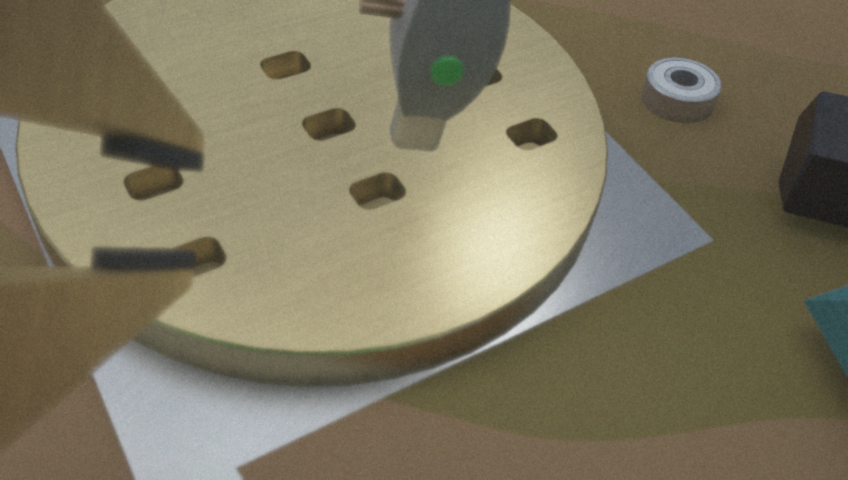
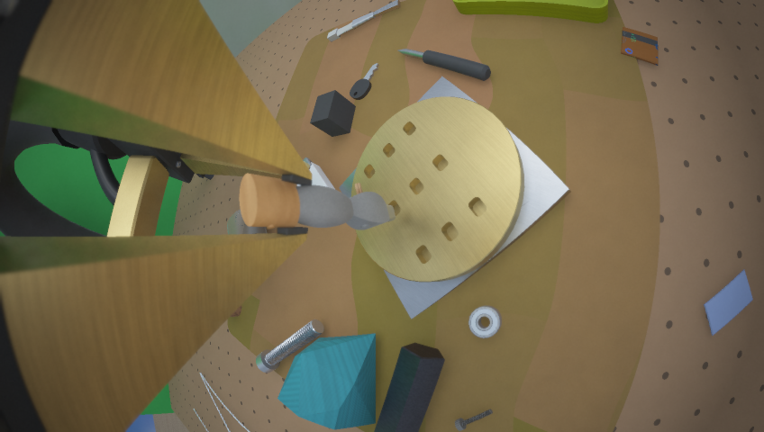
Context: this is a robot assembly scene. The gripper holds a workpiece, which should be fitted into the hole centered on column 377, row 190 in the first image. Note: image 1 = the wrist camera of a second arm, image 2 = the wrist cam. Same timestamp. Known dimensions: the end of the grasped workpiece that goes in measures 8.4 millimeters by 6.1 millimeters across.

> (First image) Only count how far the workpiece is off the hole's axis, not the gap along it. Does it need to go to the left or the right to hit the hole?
left
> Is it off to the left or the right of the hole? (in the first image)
right
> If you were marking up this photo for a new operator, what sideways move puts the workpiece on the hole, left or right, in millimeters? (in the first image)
Left, 5 mm
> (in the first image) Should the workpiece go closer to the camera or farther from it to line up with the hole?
Closer
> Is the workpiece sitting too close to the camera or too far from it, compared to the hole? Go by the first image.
Too far
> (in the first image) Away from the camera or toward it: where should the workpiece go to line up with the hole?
Toward it
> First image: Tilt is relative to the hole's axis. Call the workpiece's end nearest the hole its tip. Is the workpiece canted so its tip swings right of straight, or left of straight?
Left
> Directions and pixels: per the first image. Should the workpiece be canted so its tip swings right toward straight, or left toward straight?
Right
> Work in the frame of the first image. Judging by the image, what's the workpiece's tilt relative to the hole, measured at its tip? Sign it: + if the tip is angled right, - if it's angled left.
-8°
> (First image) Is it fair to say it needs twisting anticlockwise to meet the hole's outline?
Yes
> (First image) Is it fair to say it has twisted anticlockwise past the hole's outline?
No
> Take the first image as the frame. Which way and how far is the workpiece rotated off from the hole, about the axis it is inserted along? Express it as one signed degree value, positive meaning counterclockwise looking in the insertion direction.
-23°
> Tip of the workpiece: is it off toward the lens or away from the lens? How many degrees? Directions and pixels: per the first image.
Toward the lens, 5°
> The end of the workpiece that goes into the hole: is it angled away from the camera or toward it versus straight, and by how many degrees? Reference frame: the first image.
Toward the camera, 5°
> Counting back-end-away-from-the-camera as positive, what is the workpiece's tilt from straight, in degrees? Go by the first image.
5 degrees
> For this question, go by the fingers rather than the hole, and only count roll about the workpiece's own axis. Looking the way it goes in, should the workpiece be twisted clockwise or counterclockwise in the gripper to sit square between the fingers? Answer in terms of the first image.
It should be twisted clockwise in the gripper.
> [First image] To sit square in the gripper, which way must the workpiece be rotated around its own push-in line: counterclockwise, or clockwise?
It must be rotated clockwise, by 22 degrees.
